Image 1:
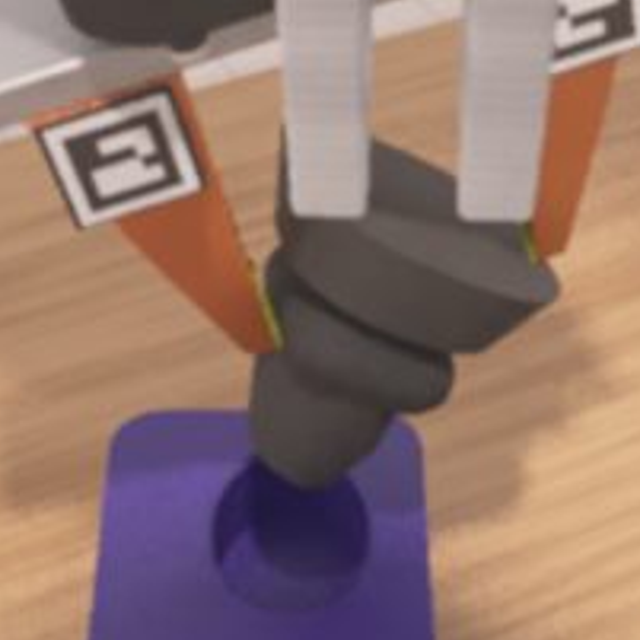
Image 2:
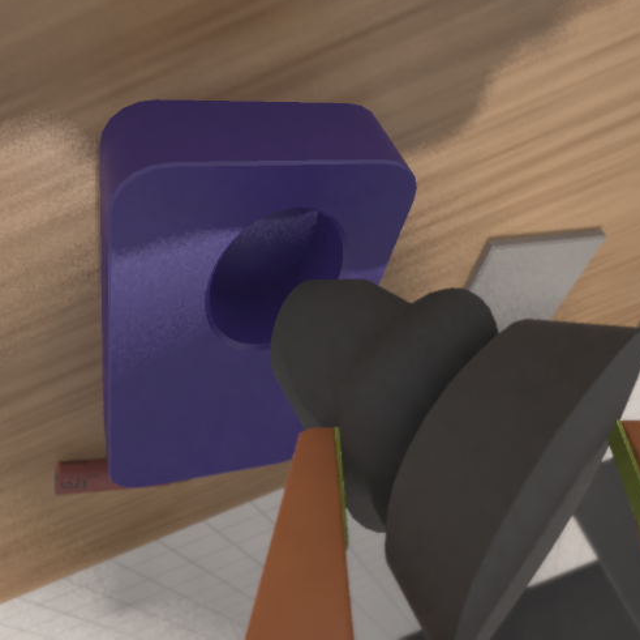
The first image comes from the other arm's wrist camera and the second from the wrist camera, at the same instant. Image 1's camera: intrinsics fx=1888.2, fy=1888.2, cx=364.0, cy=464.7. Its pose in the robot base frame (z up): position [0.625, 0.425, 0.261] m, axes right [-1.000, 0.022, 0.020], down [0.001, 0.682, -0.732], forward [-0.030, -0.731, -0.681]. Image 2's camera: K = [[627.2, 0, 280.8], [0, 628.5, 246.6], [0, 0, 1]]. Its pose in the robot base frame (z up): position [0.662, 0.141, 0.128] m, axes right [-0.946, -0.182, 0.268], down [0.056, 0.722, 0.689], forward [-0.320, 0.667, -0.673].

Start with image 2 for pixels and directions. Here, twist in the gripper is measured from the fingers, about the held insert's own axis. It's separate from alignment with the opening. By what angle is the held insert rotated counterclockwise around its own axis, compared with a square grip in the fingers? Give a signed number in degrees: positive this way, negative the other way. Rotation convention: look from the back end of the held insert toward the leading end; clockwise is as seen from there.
3
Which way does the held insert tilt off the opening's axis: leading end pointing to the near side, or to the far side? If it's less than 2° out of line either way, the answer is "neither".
far side
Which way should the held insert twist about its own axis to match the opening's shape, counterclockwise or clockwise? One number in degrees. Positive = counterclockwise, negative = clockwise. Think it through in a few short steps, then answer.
Across its leading end, its midline runs from [270, 358] to [331, 314]
Matched to the opening, that would run from [270, 353] to [331, 318]
So it's rolled about 8° counterclockwise
Answer: -8
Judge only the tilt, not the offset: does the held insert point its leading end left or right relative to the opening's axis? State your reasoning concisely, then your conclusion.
Leading end at [302, 335]
30 mm back along its center line: [464, 445]
If it were straight, that would be at [370, 519]
The difference has a component of 115.5 px right
At about 7.68 px/mm, that's 115.5 / 7.68 = 15.0 mm
Its back end leans asin(15.0 / 30) = 30° that way, so its leading end points left
Answer: left
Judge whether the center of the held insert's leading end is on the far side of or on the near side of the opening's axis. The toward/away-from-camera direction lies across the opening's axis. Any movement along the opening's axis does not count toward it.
near side
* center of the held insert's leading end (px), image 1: [289, 447]
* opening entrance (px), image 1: [291, 525]
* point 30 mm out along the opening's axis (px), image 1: [289, 375]
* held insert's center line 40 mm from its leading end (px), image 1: [414, 220]
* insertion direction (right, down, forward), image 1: [-0.02, 0.73, 0.68]
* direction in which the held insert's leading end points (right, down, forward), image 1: [-0.45, 0.80, 0.40]
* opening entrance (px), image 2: [277, 286]
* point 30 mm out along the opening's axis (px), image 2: [332, 437]
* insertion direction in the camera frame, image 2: [-0.27, -0.69, 0.67]
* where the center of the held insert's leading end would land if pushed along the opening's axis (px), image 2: [279, 275]
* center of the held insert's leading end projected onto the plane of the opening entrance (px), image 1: [290, 511]
